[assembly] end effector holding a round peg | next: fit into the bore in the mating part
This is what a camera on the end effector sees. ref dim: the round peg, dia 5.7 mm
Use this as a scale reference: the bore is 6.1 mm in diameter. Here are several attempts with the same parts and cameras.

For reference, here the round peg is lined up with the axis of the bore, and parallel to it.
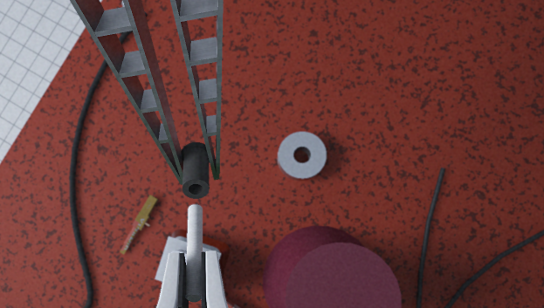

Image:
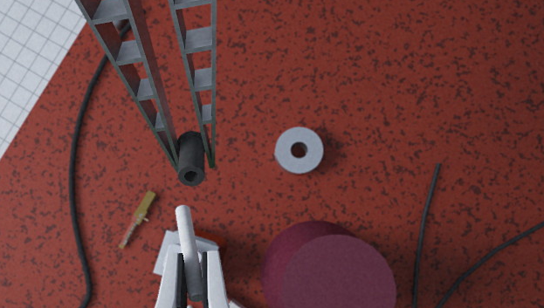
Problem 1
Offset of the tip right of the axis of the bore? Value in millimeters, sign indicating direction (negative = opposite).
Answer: -3.1
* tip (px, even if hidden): [182, 209]

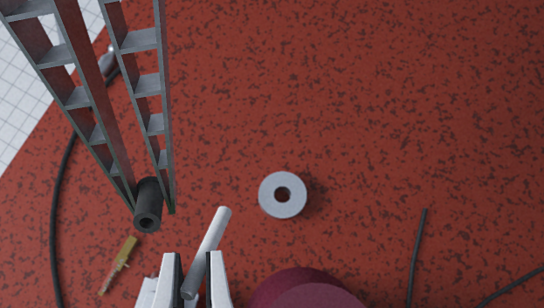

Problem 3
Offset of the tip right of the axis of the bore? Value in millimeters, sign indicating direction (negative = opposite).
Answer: 31.3

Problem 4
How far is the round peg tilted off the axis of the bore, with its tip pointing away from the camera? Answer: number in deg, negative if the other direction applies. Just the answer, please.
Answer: -9
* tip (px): [225, 210]

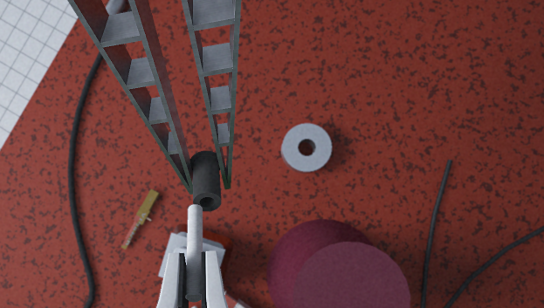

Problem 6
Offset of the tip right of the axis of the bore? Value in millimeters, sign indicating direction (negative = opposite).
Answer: -4.7

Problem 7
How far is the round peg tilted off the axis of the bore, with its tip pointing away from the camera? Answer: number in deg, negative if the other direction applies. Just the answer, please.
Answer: 3
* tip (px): [195, 208]

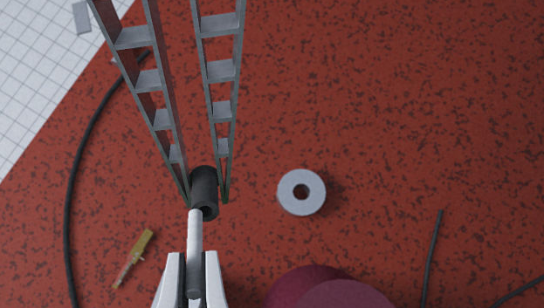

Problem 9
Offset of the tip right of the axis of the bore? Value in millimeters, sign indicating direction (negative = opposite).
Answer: -3.8

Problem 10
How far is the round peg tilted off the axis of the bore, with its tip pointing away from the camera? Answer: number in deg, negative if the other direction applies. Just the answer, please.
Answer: 0
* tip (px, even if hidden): [195, 213]

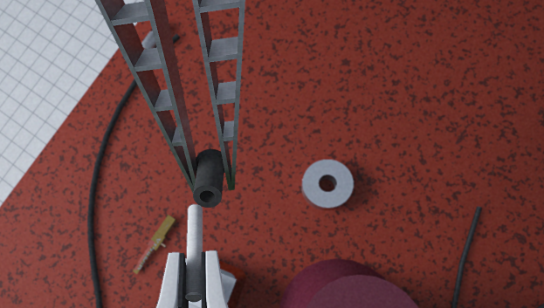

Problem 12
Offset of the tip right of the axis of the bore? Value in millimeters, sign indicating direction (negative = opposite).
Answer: -4.0

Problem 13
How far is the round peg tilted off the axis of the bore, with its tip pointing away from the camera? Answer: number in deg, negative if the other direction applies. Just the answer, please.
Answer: -4
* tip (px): [195, 208]

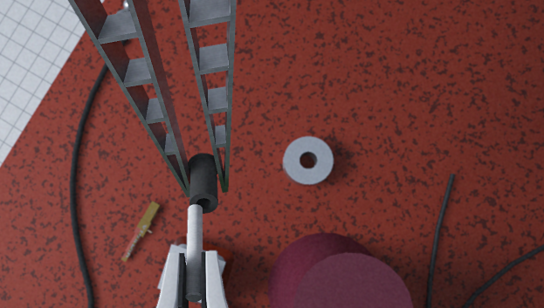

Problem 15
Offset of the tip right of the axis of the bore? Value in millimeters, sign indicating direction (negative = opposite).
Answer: -3.3

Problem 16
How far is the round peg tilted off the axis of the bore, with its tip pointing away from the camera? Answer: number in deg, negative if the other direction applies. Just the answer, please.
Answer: 0
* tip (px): [195, 208]

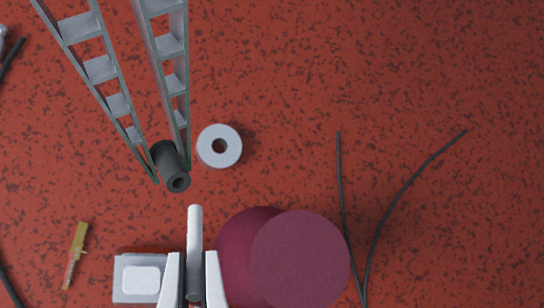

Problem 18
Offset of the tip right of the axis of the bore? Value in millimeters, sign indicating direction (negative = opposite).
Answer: 1.1
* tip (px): [195, 208]
